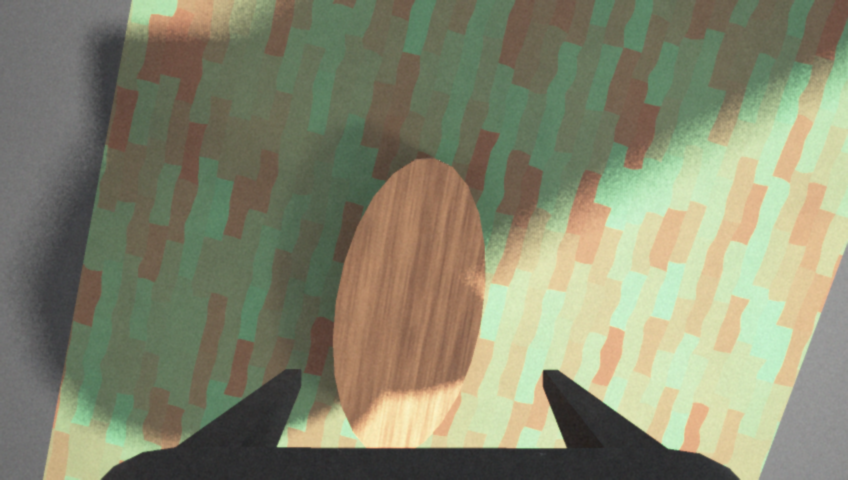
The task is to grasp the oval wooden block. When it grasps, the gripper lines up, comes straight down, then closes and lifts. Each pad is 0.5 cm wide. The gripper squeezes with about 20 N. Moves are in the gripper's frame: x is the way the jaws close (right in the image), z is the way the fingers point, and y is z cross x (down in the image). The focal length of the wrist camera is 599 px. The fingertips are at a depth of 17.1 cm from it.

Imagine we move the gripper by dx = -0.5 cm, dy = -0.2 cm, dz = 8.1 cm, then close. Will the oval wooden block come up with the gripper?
Yes

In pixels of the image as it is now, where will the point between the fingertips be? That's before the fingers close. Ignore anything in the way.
(411, 300)

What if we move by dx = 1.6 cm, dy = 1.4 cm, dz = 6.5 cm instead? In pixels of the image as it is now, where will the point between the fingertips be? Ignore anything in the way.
(462, 350)

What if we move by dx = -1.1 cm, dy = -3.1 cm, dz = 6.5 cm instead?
(394, 238)

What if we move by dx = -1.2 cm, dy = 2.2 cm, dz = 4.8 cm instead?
(388, 385)

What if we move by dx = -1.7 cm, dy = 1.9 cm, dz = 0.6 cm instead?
(366, 428)

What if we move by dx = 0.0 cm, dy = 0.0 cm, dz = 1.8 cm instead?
(422, 355)

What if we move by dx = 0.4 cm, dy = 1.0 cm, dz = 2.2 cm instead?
(435, 380)

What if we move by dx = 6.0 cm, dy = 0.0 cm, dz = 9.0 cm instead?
(559, 299)

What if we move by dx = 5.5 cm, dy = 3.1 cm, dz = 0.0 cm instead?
(610, 478)
